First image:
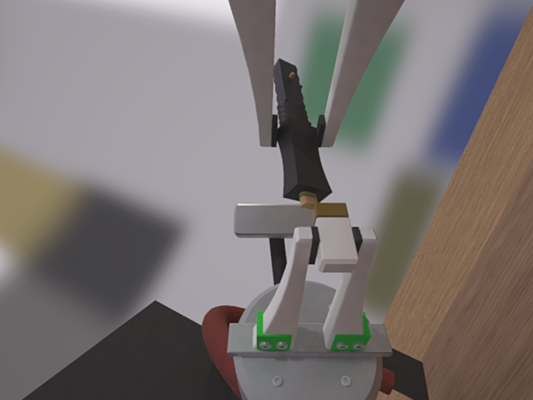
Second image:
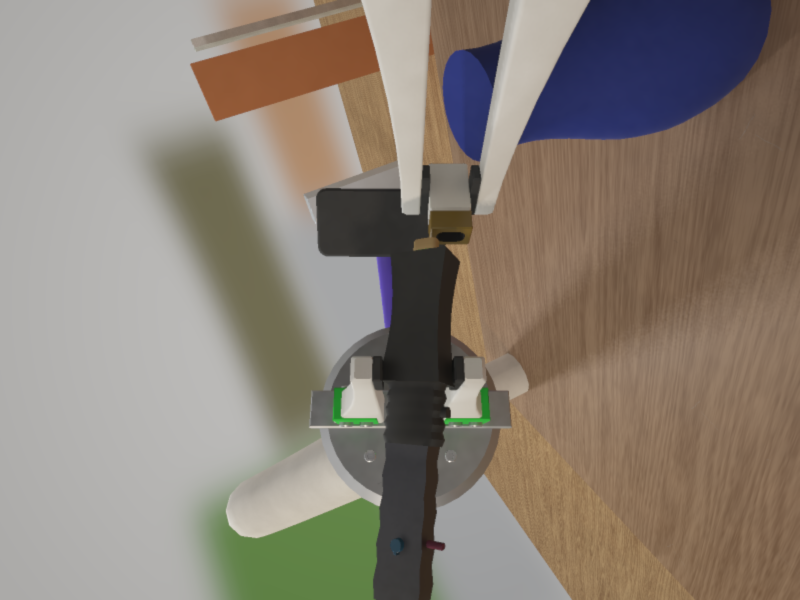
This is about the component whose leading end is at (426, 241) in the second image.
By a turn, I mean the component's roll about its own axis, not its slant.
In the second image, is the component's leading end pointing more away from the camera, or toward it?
Away
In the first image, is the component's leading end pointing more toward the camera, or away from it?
Toward
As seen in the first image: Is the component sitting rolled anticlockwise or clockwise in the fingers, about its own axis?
Clockwise
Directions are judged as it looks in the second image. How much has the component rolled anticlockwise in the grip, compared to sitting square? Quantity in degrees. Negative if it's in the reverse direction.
28
